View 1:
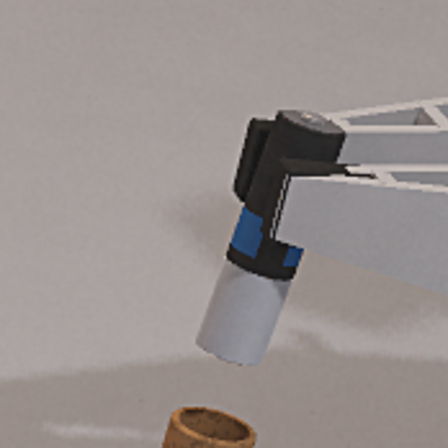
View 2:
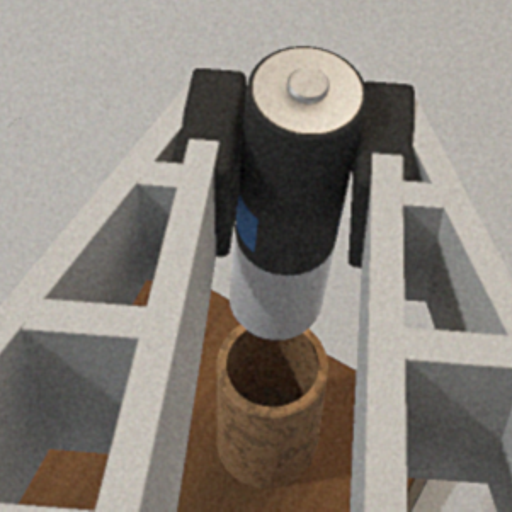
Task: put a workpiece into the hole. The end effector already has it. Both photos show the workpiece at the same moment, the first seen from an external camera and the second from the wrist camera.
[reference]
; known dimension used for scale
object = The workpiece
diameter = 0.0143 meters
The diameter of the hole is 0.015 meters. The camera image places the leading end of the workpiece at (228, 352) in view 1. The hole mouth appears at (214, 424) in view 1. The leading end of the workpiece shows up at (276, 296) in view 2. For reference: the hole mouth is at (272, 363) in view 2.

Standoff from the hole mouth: 0.0165 m
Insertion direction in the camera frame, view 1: [-0.18, 0.87, 0.47]
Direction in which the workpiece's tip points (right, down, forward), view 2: [-0.11, 0.68, 0.72]
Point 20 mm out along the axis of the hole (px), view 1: (240, 337)
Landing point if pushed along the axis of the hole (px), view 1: (206, 424)
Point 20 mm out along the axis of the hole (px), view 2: (277, 293)
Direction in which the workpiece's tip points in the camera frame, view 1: [-0.25, 0.87, 0.41]
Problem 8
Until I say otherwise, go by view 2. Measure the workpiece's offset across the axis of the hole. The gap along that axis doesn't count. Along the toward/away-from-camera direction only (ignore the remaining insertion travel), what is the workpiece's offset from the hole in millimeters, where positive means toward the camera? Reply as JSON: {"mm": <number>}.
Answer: {"mm": -1.7}
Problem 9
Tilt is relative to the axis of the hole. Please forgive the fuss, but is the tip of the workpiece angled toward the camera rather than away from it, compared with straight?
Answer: No
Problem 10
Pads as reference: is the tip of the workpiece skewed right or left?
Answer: Left
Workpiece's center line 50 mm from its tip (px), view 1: (312, 121)
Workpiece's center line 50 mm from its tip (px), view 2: (307, 89)
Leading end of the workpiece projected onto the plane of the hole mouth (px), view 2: (272, 353)
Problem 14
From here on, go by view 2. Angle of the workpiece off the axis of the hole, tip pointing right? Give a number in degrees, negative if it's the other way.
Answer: -2
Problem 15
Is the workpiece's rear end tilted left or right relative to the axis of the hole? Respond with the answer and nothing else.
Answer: Right
